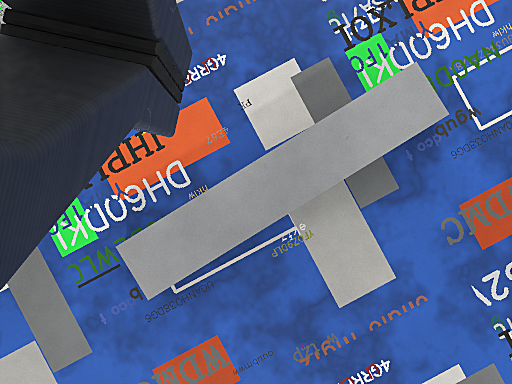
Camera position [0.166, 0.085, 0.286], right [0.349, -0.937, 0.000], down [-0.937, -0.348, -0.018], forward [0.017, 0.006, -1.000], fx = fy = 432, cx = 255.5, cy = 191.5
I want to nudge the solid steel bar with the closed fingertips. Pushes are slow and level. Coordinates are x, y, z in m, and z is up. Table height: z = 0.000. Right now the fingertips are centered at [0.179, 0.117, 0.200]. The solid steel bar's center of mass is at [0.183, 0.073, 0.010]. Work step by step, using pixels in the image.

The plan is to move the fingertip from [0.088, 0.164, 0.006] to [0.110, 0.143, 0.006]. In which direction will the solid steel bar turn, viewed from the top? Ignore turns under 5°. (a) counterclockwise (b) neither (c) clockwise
Center of mass: [282, 181]
Path: [99, 270] to [141, 249]
Looking along the push, its line passes 0.001 m left of the center of mass.
That leaves almost no lever to turn it.
Answer: b
